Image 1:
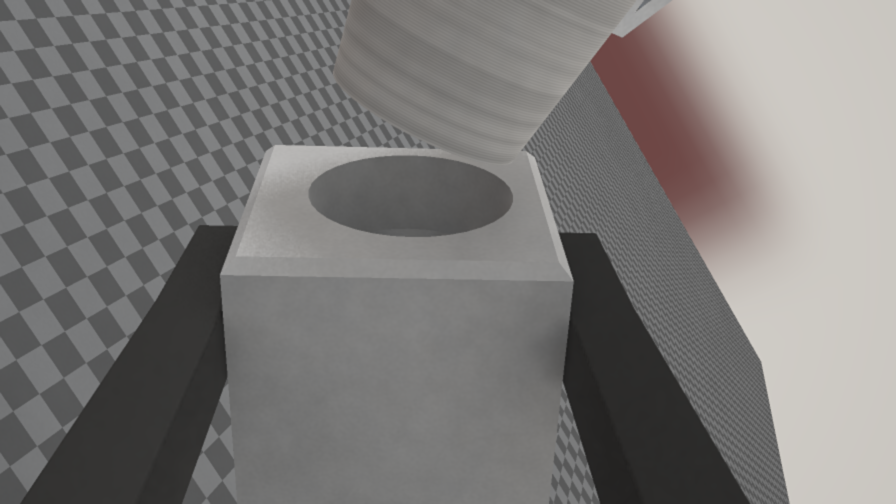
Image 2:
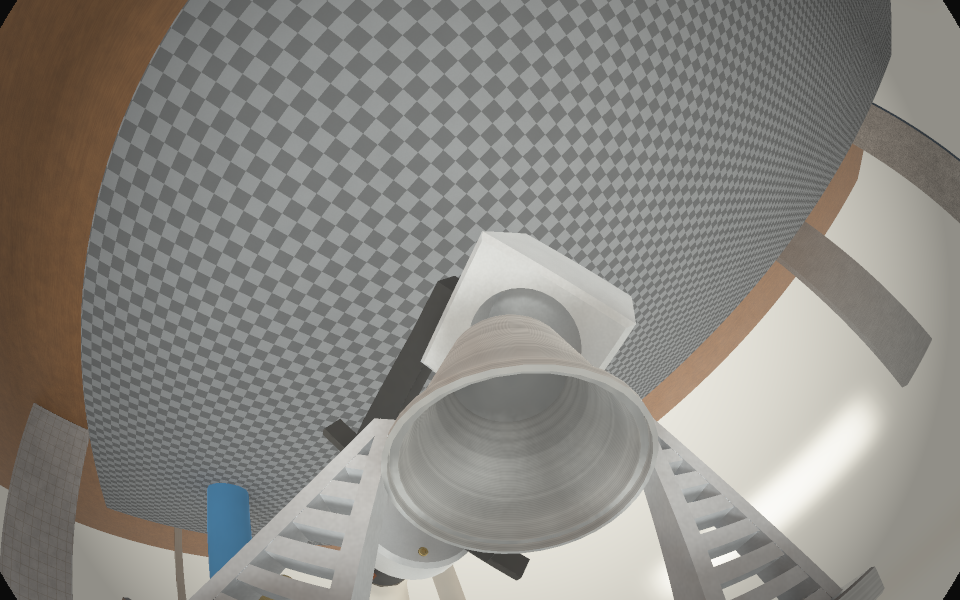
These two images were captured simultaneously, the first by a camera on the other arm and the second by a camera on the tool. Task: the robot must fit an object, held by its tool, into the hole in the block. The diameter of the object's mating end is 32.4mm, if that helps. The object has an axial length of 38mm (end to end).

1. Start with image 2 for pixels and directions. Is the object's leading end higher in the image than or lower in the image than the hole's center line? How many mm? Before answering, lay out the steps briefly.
Leading end at x=508, y=373, hole at x=522, y=346
Gap along the axis ≈ 14.7 mm
Pushed straight in, it lands at x=524, y=355
Its miss has a component of 8.4 px toward the bottom of the picture
Scale that way ≈ 3.2 px/mm
Offset = 8.4 / 3.2 = 2.6 mm
Answer: lower, 2.6 mm
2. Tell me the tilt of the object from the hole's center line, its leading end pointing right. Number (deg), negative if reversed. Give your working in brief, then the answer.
Leading end at x=508, y=373
30 mm back along its center line: x=519, y=454
If it were straight, that would be at x=455, y=430
The difference has a component of 60.6 px right
At about 5.21 px/mm, that's 60.6 / 5.21 = 11.6 mm
Its back end leans asin(11.6 / 30) = 23° that way, so its leading end points left
Answer: -23
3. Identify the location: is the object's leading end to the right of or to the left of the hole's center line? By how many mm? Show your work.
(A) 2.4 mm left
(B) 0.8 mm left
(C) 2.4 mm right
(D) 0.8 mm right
Leading end at x=508, y=373, hole at x=522, y=346
Gap along the axis ≈ 14.7 mm
Pushed straight in, it lands at x=524, y=355
Its miss has a component of 2.5 px right
Scale that way ≈ 3.27 px/mm
Offset = 2.5 / 3.27 = 0.8 mm
Answer: D
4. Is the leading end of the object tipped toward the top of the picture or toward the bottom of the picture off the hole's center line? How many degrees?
up, 8 degrees
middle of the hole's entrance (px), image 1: x=411, y=192
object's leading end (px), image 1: x=425, y=114
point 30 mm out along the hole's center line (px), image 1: x=415, y=16
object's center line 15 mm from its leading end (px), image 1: x=466, y=30
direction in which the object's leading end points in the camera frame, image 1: [-0.44, 0.83, 0.34]
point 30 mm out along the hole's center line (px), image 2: x=482, y=386
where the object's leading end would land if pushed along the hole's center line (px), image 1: x=422, y=197
